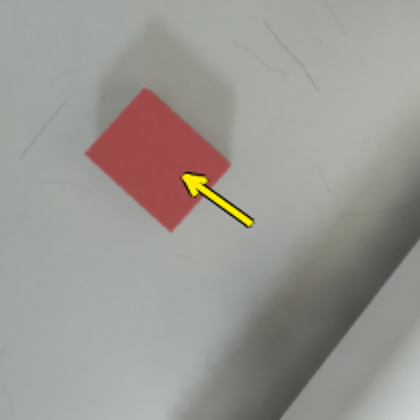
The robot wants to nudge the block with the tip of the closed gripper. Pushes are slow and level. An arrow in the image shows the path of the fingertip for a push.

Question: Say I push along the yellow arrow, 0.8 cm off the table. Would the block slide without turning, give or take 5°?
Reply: Yes.
